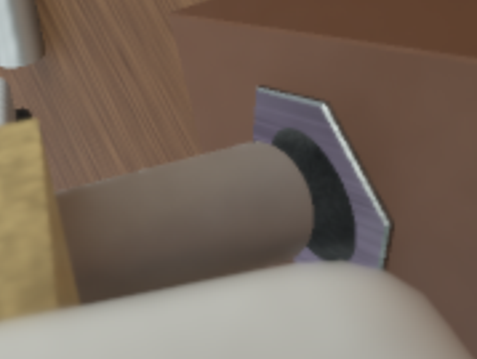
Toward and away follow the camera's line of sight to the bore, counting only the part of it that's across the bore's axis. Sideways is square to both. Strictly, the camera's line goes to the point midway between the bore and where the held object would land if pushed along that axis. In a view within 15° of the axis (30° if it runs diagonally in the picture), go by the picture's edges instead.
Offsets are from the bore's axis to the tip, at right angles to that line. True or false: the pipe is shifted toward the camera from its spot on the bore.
True
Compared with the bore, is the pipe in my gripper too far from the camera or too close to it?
It's too close to the camera.
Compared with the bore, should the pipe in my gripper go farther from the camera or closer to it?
It should go farther from the camera.
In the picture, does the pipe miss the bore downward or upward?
It misses upward in the picture.
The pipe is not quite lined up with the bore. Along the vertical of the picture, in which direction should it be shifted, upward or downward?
Downward
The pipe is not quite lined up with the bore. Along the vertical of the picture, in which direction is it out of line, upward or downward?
Upward
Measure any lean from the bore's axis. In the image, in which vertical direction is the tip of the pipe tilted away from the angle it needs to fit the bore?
Down
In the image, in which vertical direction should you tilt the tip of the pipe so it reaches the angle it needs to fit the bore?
Up
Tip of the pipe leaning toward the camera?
No
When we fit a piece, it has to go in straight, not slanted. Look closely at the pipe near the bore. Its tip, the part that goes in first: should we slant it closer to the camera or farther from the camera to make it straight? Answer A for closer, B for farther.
A
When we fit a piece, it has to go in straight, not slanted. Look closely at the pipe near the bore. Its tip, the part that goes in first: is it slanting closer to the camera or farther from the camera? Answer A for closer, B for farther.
B
